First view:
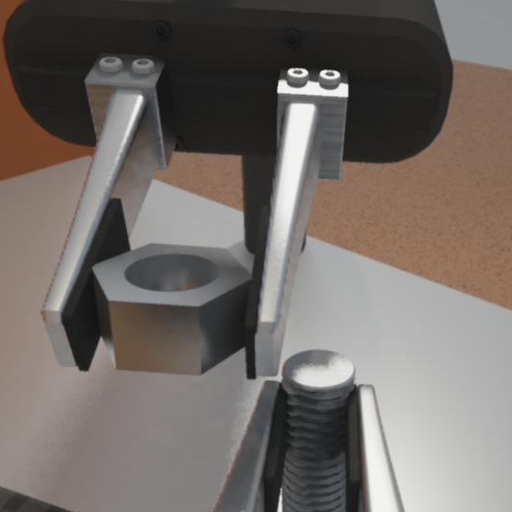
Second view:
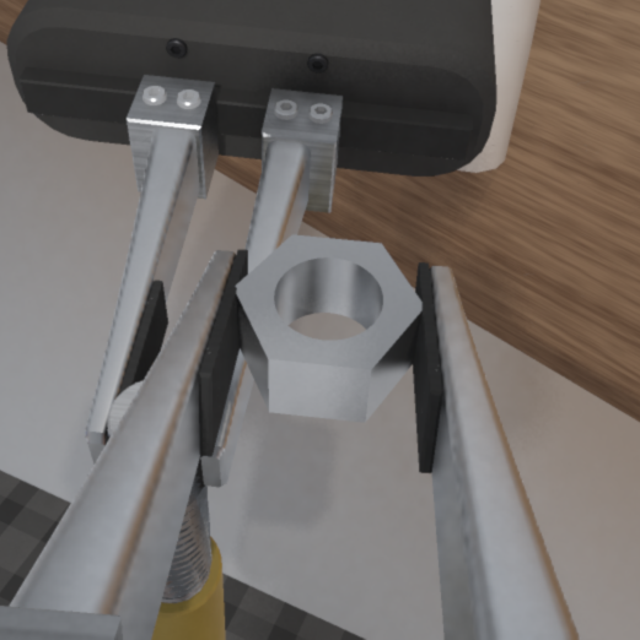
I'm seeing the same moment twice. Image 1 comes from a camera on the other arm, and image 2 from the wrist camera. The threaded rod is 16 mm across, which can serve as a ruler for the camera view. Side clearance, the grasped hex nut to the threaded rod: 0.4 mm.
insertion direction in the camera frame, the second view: [-0.07, 0.74, 0.67]
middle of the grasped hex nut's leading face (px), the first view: [176, 337]
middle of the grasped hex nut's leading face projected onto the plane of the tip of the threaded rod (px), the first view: [180, 384]
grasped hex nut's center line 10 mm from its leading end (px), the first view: [173, 289]
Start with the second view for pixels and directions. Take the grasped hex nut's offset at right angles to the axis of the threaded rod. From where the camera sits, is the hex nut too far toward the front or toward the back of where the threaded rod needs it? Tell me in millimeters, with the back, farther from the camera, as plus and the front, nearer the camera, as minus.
+4 mm
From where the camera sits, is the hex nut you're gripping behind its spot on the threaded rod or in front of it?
Behind
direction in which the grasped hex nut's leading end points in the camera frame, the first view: [-0.06, 0.88, 0.47]
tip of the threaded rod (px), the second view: [154, 414]
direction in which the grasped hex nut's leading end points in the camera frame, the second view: [-0.04, 0.74, 0.67]
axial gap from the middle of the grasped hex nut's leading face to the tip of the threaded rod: 11 mm
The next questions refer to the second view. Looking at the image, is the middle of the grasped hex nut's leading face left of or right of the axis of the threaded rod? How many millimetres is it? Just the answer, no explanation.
right, 28 mm
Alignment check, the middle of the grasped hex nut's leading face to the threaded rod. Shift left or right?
left
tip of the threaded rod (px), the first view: [318, 367]
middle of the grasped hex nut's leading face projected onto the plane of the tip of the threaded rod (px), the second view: [321, 390]
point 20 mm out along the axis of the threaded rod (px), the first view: [321, 280]
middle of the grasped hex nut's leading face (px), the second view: [325, 351]
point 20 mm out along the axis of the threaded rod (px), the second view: [144, 338]
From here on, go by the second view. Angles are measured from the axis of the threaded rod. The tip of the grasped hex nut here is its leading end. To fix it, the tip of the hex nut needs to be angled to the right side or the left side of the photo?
It needs to be angled to the left side.
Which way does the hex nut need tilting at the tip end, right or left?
Left
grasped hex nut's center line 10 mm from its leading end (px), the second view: [327, 312]
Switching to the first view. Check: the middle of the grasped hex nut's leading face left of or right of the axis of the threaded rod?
left
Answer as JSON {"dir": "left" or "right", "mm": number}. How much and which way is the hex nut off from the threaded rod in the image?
{"dir": "left", "mm": 28}
